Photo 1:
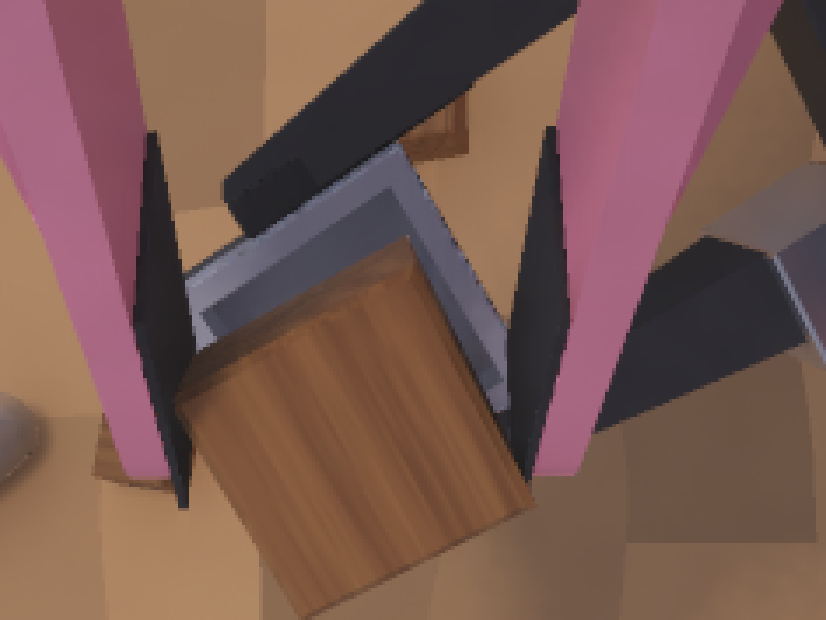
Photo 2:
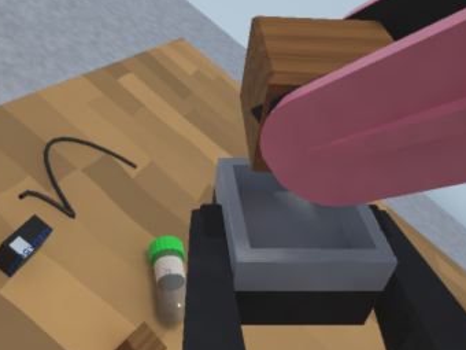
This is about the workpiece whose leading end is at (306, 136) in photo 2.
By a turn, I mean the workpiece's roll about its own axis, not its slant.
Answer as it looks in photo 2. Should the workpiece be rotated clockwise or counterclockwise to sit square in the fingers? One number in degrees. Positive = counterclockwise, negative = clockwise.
-28
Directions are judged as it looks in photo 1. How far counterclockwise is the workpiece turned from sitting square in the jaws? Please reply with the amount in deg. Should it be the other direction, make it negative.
28
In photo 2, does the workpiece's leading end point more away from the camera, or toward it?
away
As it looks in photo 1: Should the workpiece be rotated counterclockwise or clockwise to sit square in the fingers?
clockwise
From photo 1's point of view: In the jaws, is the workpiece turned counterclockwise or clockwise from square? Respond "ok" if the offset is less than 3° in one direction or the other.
counterclockwise
